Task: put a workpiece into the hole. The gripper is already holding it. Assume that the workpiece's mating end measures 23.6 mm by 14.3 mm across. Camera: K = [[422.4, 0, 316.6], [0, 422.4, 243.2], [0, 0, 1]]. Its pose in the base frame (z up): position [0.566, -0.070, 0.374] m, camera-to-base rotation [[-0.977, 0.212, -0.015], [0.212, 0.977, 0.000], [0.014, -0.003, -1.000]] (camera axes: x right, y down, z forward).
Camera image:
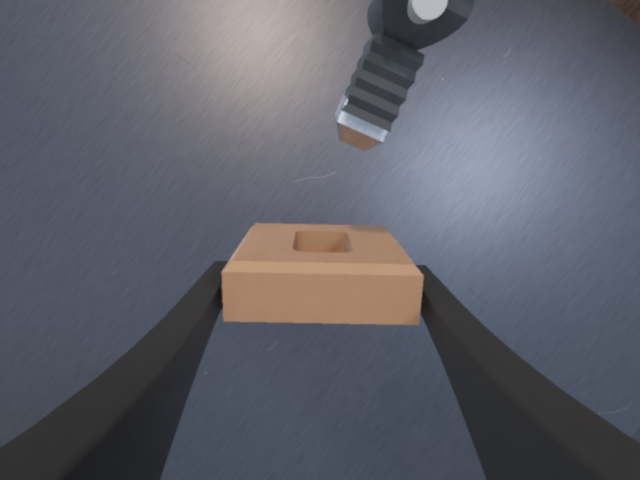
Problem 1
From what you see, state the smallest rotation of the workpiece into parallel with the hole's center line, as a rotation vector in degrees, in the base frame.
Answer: [9, 4, 21]
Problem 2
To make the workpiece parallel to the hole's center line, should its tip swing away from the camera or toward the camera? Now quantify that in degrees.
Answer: toward, 7 degrees
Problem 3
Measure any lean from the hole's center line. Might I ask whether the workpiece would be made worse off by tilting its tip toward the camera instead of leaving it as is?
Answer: No
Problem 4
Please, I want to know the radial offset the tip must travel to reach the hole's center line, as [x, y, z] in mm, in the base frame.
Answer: [7.5, -1.8, 0.1]
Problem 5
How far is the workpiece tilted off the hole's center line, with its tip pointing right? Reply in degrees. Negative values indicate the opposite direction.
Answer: -22
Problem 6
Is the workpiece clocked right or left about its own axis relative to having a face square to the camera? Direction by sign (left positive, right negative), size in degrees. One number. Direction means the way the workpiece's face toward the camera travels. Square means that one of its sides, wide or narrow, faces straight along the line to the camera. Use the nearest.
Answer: -6
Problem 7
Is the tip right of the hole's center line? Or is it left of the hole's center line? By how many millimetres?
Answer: right, 8 mm
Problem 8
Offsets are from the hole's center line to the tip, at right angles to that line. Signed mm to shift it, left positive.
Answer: 8 mm
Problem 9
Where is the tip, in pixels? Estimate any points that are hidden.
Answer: (351, 142)
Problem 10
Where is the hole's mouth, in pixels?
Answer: (322, 240)
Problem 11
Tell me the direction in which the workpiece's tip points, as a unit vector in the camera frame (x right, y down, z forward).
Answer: [-0.39, 0.85, 0.36]
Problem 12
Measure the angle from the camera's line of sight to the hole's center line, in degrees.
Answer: 76 degrees
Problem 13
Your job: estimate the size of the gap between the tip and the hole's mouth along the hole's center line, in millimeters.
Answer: 30 mm
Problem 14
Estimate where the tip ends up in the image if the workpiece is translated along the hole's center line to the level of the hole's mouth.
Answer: (346, 241)
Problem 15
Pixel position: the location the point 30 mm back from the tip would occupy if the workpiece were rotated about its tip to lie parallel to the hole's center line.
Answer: (356, 31)
